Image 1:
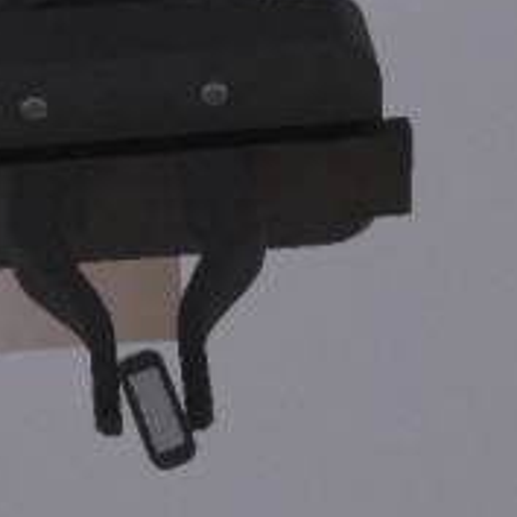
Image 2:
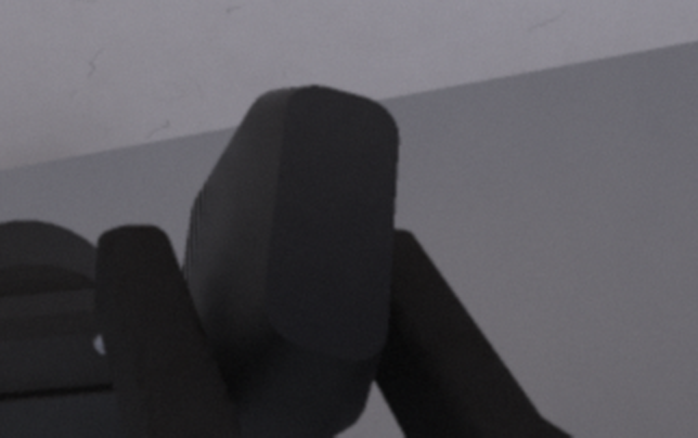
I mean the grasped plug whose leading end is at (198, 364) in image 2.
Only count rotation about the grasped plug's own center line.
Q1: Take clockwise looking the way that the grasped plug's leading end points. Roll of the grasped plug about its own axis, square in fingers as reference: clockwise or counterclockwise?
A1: clockwise
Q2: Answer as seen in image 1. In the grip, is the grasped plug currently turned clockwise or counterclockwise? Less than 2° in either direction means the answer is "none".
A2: counterclockwise
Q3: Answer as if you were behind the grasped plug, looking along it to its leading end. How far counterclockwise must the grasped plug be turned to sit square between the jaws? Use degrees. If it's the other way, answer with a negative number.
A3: 17
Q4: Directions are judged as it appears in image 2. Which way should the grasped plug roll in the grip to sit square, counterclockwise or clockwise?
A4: counterclockwise
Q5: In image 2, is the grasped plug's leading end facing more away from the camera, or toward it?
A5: away
